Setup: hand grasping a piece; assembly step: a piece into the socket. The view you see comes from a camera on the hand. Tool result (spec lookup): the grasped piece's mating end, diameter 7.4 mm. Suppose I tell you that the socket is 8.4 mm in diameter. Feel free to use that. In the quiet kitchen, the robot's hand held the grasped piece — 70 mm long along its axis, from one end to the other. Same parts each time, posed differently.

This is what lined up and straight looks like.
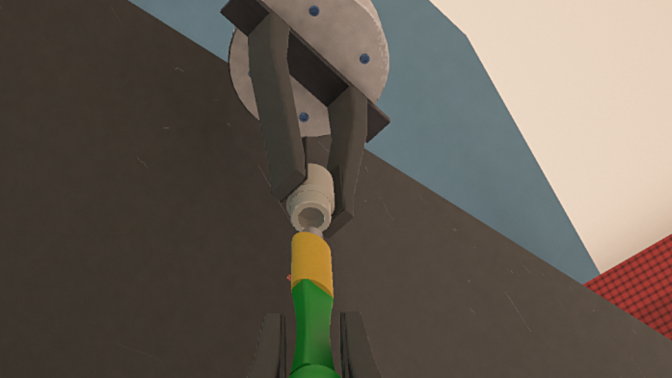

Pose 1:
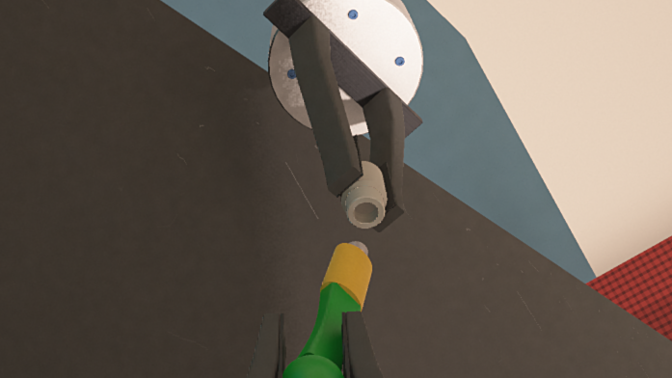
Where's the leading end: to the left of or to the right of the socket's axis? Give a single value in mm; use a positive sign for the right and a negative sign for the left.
-4.7

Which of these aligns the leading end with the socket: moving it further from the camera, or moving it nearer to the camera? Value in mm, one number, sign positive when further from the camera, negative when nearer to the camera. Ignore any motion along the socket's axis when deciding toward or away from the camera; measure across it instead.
0.8

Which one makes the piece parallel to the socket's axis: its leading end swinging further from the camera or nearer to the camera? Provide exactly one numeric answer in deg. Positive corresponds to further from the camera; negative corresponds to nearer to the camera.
-8.1
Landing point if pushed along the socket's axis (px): (351, 212)
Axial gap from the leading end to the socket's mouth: 22.4 mm

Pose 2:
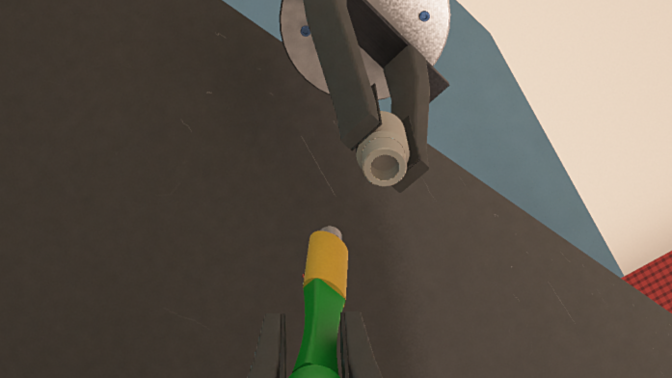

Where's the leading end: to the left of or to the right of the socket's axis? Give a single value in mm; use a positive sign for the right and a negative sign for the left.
-17.9

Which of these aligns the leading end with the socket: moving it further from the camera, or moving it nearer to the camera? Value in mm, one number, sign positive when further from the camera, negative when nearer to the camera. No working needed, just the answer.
-22.2

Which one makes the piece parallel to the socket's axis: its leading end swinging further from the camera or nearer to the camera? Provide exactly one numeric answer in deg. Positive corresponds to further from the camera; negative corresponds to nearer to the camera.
-0.1
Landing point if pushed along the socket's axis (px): (329, 235)
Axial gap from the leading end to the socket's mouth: 0.4 mm

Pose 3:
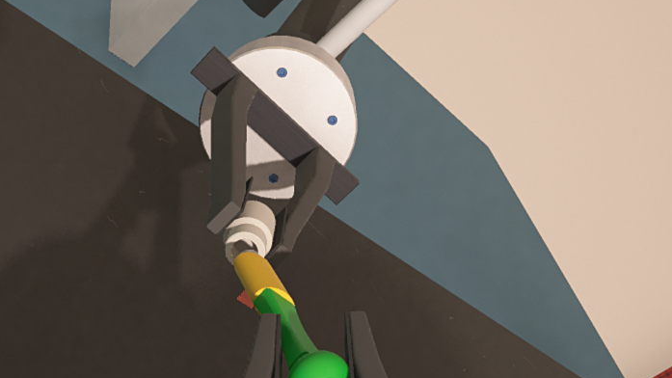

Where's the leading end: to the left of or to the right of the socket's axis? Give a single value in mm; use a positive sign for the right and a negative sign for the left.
1.7
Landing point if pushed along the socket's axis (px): (250, 251)
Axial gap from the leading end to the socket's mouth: 5.8 mm

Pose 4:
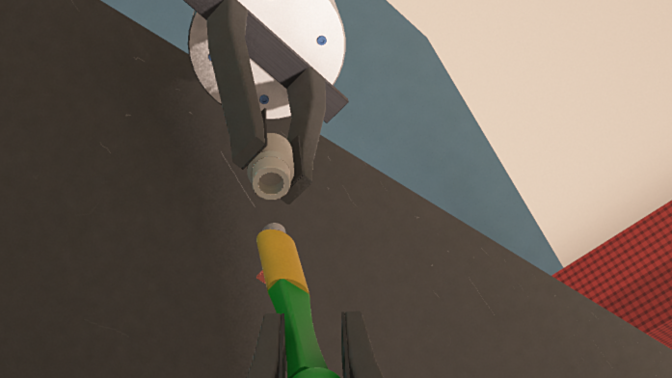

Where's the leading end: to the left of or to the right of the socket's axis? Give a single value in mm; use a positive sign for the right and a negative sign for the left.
0.1

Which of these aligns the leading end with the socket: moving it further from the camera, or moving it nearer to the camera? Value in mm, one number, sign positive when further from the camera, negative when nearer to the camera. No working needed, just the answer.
-3.5

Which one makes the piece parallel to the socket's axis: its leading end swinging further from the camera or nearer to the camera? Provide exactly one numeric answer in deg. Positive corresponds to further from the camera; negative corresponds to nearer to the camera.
3.4
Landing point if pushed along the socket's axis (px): (271, 192)
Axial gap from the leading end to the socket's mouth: 24.2 mm

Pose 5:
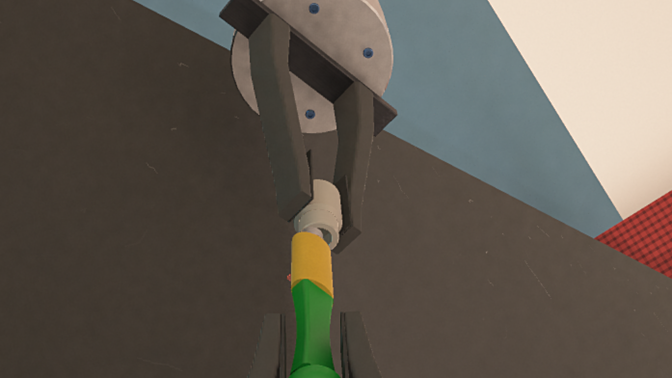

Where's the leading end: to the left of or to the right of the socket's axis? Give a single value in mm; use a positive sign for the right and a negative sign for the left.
-2.4

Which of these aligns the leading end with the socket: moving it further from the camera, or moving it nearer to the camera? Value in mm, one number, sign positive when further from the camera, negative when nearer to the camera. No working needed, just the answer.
6.1

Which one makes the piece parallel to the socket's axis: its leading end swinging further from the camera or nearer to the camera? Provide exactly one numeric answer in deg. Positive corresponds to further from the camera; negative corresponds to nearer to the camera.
-3.4
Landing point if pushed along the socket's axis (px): (310, 223)
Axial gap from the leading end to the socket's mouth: 6.7 mm

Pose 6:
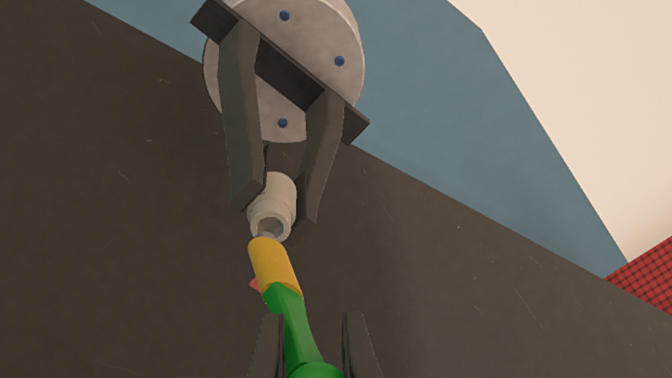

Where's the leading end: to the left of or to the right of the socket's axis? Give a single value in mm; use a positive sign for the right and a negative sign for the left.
-1.6

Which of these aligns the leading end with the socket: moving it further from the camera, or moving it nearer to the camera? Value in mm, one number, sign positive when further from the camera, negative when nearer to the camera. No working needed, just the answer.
-0.2

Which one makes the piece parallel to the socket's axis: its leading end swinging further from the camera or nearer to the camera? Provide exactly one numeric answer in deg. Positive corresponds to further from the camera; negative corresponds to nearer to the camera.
-2.2
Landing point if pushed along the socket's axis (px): (264, 228)
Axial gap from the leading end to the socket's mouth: 7.2 mm

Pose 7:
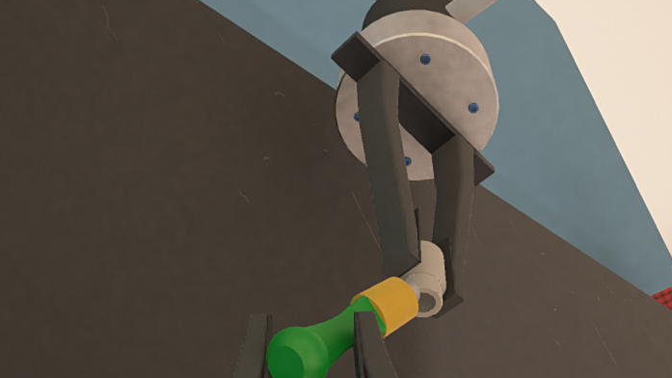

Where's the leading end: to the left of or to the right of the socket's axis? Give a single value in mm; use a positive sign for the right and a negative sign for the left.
-3.8

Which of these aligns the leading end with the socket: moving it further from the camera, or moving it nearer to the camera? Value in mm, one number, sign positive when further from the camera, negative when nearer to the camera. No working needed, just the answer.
7.9

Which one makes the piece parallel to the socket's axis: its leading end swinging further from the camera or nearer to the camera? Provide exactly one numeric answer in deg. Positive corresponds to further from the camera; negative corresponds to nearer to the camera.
-25.9
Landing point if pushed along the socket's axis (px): (409, 283)
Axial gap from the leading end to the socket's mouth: 4.4 mm
